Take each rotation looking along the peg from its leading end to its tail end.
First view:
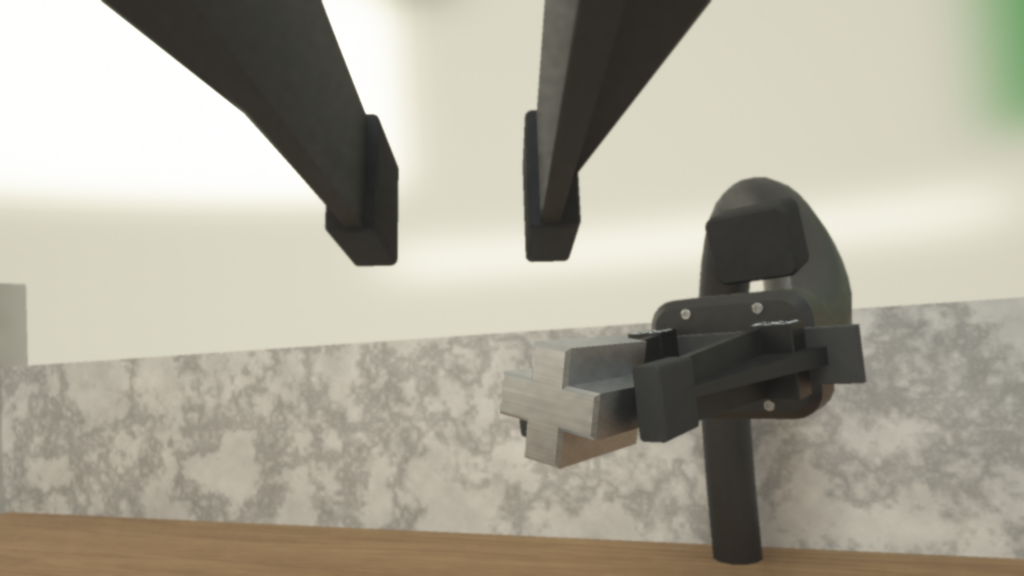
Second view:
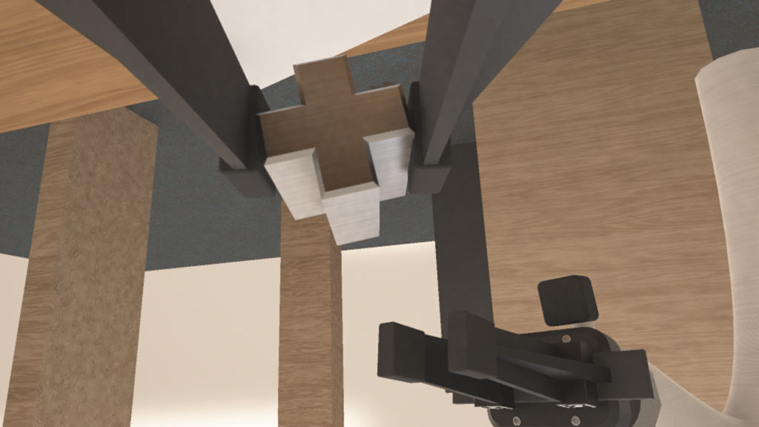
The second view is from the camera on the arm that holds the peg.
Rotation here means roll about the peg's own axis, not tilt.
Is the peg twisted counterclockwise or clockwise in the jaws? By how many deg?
12° clockwise
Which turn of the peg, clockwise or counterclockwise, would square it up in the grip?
counterclockwise
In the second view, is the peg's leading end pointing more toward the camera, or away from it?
away
